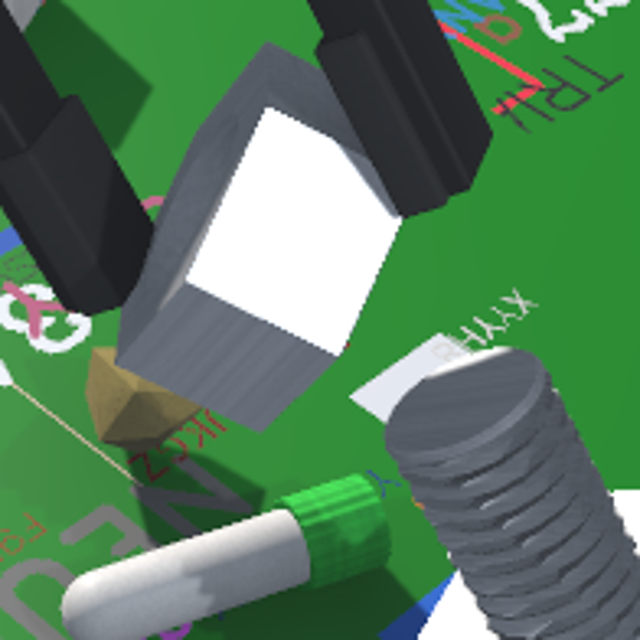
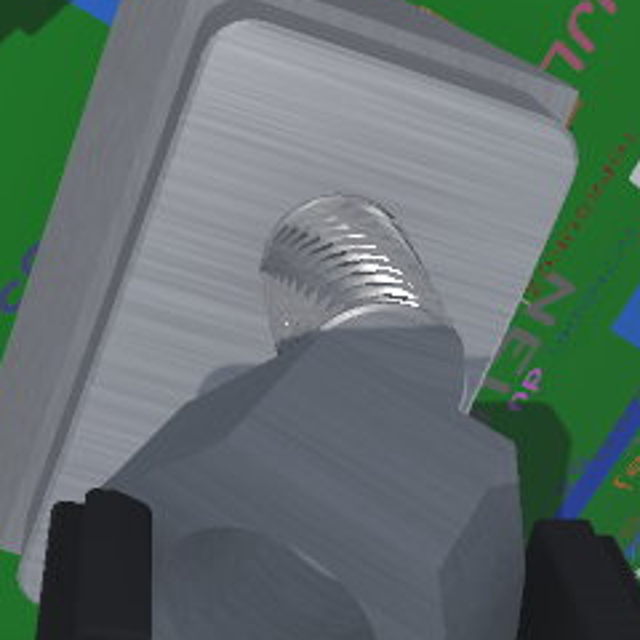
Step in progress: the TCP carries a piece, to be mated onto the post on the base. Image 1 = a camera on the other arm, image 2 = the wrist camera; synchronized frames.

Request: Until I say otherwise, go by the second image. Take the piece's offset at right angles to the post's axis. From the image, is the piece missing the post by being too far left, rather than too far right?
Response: Yes
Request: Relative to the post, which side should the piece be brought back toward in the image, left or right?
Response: Right
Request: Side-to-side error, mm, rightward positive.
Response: -6 mm
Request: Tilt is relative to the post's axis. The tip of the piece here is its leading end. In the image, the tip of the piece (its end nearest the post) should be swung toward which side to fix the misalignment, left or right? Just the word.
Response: left
